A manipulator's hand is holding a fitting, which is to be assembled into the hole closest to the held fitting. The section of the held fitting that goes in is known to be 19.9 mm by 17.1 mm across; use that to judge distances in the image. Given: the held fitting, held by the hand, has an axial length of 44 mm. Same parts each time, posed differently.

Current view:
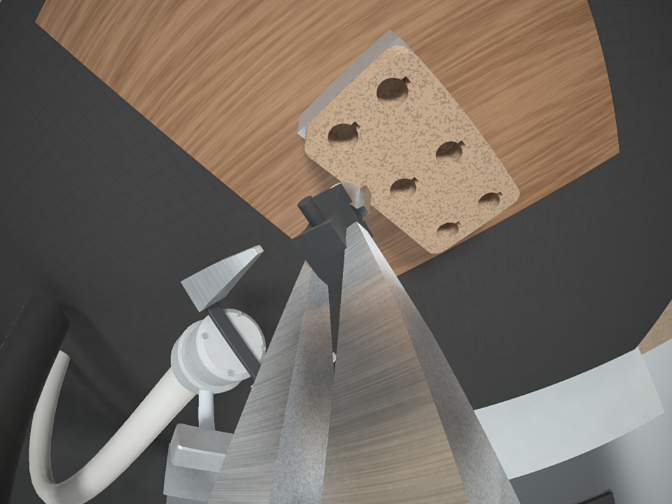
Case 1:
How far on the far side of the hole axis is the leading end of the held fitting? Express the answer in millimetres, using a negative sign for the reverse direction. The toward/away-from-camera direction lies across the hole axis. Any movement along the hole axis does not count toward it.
2.4
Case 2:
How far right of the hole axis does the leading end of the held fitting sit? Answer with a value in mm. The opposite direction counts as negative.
-2.3
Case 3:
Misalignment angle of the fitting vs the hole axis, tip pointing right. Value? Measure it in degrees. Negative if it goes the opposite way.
9
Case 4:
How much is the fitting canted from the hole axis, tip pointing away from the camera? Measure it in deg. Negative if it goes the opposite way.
11
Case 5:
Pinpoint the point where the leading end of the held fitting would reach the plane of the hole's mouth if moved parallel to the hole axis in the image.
(339, 141)

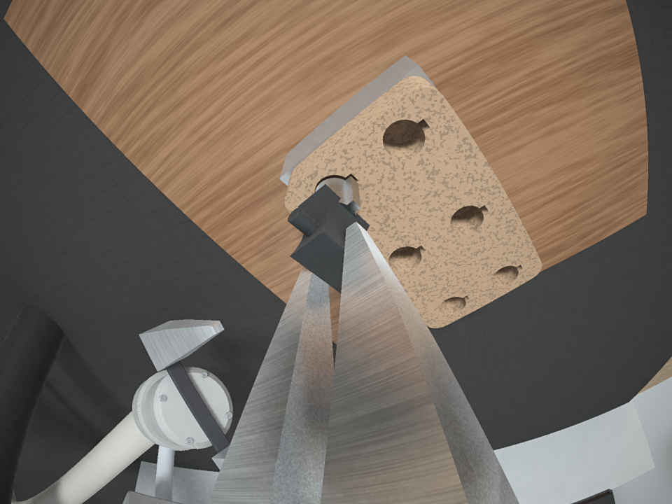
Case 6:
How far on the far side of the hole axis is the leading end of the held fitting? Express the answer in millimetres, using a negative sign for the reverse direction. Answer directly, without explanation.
0.0
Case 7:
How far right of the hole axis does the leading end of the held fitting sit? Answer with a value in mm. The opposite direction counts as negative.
0.0
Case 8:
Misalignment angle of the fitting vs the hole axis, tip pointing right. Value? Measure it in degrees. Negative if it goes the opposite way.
0
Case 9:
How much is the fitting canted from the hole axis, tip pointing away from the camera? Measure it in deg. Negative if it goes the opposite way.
0
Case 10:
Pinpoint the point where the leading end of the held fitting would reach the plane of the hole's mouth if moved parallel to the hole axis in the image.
(334, 192)

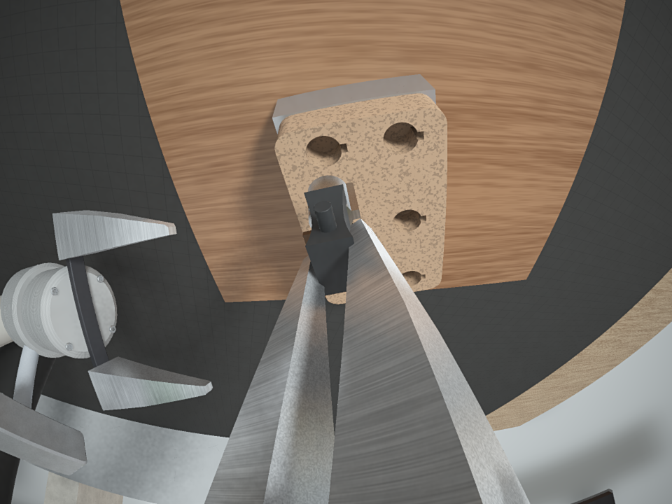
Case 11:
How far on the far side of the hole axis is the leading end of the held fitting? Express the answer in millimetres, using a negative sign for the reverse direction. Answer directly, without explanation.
5.2
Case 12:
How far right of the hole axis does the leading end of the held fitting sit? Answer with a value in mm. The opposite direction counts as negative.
0.9
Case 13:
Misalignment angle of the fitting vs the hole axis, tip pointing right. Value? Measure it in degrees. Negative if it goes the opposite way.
-2
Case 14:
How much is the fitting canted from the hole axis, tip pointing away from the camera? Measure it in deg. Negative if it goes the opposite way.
0
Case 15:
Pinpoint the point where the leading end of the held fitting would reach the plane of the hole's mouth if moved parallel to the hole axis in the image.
(325, 161)
